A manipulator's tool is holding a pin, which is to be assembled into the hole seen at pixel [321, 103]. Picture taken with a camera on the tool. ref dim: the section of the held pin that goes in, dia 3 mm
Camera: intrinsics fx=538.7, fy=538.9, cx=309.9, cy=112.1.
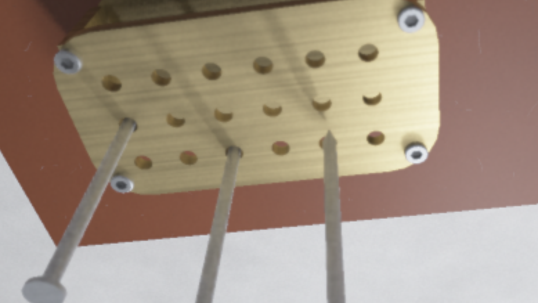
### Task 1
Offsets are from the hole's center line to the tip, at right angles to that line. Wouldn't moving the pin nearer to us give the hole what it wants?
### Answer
Yes
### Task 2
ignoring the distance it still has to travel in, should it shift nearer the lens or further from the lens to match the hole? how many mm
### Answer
nearer the lens, 6.5 mm
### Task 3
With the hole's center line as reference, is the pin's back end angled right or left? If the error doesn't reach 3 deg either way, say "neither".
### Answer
neither
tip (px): (329, 130)
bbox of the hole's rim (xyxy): [312, 95, 331, 111]
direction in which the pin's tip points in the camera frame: [0.00, -0.56, 0.83]
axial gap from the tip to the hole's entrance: 1.2 mm
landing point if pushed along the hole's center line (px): (329, 127)
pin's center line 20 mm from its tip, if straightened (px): (331, 189)
